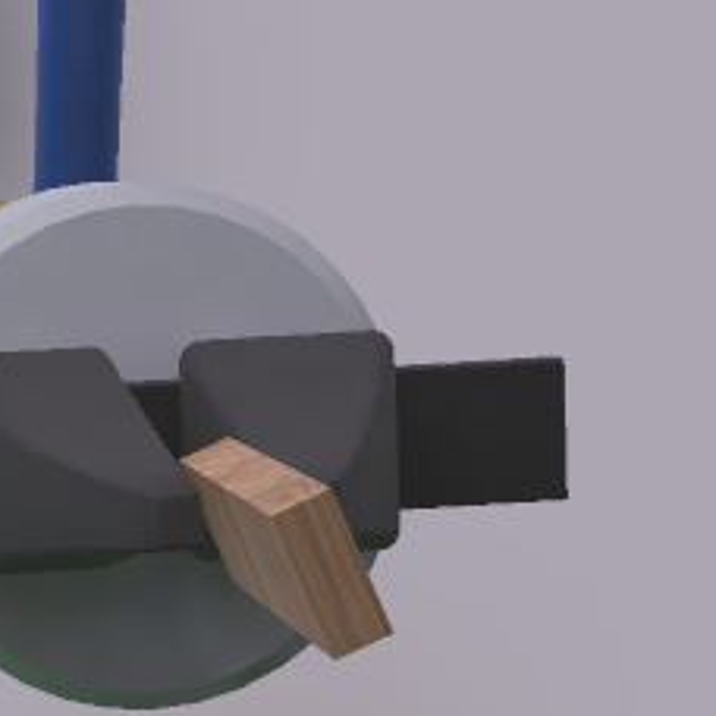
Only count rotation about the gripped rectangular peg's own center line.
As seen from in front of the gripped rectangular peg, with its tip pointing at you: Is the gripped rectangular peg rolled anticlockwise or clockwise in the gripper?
anticlockwise
